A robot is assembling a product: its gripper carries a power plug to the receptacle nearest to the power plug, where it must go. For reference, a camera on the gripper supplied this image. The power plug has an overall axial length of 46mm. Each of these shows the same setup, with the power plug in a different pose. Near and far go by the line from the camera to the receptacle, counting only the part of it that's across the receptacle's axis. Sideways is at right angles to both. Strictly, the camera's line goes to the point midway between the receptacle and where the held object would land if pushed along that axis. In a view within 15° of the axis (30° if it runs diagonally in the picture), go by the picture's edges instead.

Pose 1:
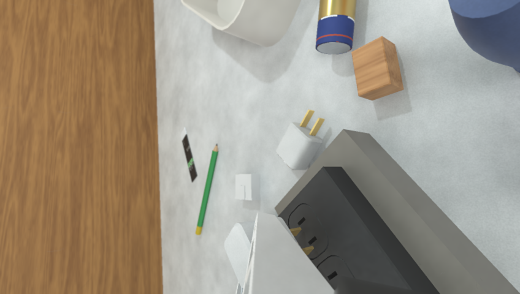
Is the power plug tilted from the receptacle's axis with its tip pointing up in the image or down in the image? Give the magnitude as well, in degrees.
0°
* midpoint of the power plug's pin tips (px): (304, 240)
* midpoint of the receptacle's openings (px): (306, 230)

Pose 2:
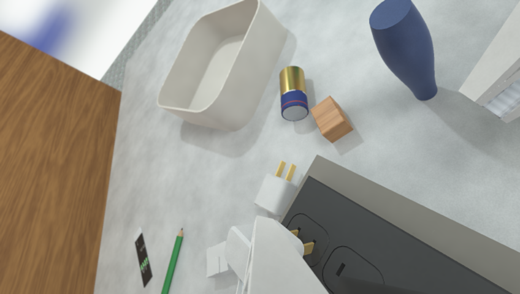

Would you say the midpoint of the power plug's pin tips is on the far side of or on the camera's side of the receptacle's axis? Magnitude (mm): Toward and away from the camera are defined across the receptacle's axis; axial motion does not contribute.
camera's side, 1 mm

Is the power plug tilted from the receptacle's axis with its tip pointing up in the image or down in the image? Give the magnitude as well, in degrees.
up, 18°
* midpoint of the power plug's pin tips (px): (304, 240)
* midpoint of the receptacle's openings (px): (304, 238)
